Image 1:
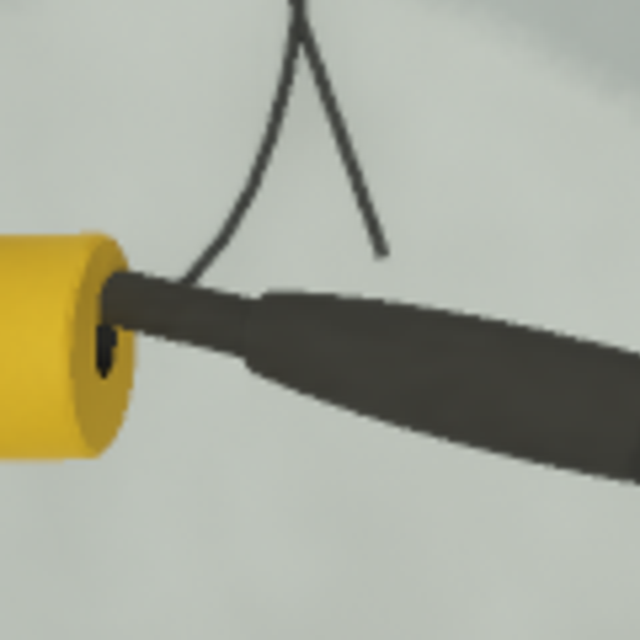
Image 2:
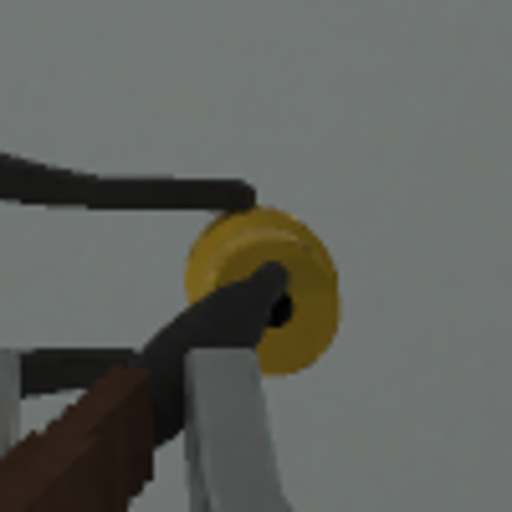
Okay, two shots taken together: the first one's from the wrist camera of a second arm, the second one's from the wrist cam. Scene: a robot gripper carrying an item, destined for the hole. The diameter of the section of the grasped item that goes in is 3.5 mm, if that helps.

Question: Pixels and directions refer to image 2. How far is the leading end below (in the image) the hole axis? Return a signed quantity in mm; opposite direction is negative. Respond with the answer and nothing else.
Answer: -3.0
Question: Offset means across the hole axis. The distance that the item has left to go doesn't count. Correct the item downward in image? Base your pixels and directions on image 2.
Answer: Yes
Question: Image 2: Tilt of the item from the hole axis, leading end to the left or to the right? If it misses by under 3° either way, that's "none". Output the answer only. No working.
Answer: Right
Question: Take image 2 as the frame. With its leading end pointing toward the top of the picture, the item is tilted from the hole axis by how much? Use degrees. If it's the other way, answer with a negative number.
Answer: 7
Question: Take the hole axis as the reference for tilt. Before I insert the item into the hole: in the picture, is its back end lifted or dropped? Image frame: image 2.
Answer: Dropped
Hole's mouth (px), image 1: [105, 344]
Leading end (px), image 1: [114, 297]
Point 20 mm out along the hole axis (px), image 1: [421, 339]
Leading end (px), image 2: [273, 278]
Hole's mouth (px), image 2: [273, 307]
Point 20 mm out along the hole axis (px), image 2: [292, 341]
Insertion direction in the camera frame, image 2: [0.03, 0.12, 0.99]
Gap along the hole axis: 0.7 mm
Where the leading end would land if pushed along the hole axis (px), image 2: [272, 277]
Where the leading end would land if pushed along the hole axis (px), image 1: [103, 297]
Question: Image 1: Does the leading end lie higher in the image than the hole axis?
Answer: Yes
